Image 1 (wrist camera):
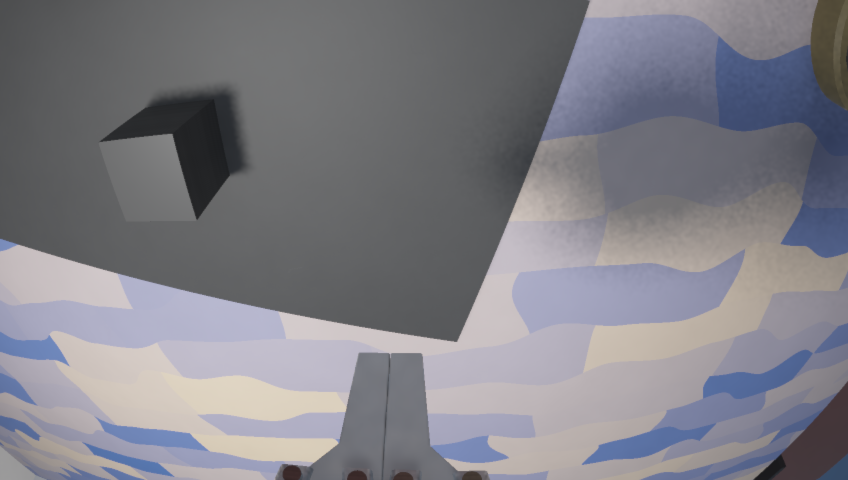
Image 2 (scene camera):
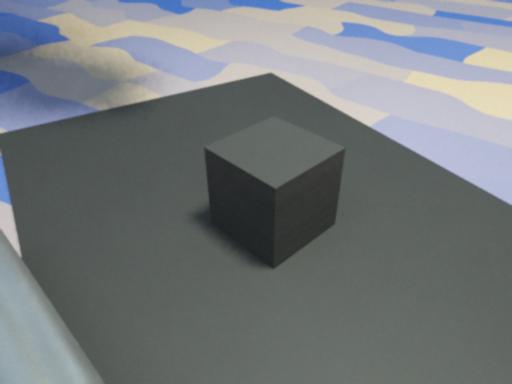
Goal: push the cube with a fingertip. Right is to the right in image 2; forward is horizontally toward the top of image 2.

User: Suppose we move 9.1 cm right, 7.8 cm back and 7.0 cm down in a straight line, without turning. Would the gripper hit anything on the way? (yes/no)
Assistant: no
